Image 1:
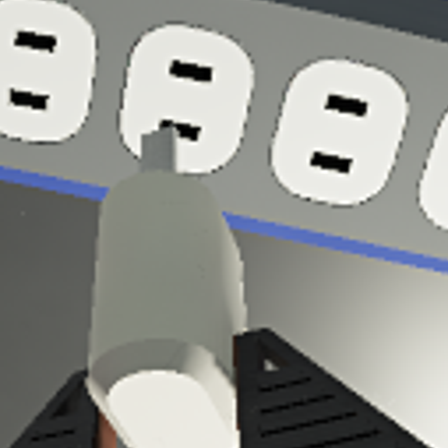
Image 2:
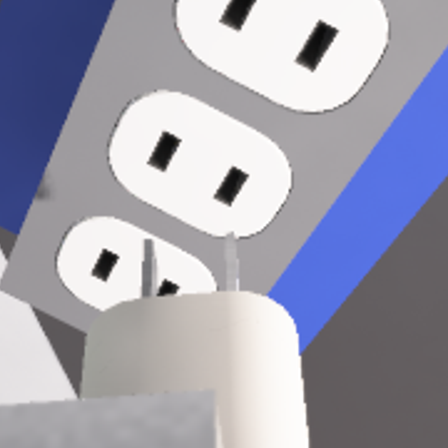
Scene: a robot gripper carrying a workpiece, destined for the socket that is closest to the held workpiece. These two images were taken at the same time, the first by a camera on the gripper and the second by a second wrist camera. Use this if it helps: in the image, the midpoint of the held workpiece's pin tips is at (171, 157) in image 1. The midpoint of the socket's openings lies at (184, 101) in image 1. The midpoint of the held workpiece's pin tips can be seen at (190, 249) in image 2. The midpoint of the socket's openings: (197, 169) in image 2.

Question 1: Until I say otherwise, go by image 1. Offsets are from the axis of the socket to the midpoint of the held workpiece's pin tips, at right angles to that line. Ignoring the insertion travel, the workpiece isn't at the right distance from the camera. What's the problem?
It's too far from the camera.

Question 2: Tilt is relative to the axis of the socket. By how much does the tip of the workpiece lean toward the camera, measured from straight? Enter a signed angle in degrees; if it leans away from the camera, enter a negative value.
12°

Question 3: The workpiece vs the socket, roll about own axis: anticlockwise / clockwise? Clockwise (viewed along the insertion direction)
Anticlockwise

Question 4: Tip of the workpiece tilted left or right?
Left

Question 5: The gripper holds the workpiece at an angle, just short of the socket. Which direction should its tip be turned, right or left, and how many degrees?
Right, 9 degrees
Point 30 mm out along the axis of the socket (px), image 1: (167, 165)
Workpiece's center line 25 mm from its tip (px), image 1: (171, 254)
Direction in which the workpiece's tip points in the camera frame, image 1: [0.01, -0.68, 0.73]
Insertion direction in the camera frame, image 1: [0.12, -0.48, 0.87]
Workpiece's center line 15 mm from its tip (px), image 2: (191, 313)
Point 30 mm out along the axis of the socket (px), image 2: (146, 288)
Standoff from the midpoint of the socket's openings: 18.3 mm
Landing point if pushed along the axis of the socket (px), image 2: (218, 180)
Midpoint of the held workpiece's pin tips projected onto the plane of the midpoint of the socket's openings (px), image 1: (181, 119)

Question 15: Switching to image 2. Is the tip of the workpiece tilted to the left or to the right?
The tip is tilted to the left.

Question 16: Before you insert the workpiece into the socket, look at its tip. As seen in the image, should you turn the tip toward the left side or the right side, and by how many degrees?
The right side, 13 degrees
